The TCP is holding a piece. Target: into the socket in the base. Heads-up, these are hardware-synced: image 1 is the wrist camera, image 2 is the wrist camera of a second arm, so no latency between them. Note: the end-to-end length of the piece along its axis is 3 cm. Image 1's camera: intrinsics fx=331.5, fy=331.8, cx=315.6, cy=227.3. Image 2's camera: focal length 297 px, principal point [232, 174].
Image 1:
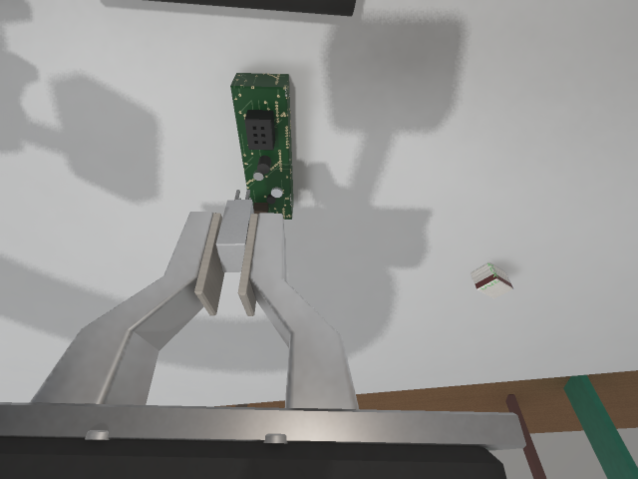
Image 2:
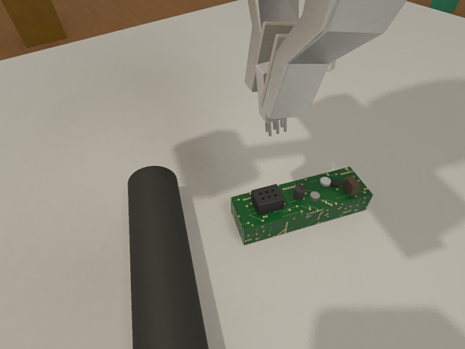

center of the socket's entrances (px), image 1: [259, 135]
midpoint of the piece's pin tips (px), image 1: [244, 199]
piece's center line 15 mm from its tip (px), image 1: [239, 226]
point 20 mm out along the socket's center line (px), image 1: [252, 161]
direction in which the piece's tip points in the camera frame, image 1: [-0.06, -0.64, 0.76]
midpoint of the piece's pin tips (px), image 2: [276, 131]
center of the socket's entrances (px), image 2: [268, 194]
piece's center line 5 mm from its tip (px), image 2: [275, 121]
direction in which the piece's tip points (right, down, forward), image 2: [0.13, 0.70, 0.70]
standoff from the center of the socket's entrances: 42.4 mm
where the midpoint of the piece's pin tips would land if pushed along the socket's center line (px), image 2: [269, 193]
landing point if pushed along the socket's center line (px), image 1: [260, 137]

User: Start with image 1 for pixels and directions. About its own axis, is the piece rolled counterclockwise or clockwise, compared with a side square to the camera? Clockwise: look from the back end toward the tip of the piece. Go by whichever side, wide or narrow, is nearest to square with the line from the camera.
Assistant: counterclockwise

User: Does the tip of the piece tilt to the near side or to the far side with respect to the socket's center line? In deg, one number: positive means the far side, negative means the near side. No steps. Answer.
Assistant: 6

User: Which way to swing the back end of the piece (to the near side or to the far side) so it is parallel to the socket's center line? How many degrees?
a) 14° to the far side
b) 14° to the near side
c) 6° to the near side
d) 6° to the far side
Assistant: d

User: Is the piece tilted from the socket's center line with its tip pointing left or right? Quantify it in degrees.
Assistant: left, 2°

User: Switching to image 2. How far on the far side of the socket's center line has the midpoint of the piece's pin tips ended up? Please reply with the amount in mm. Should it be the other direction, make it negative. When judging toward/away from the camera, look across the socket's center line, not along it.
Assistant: 0.6
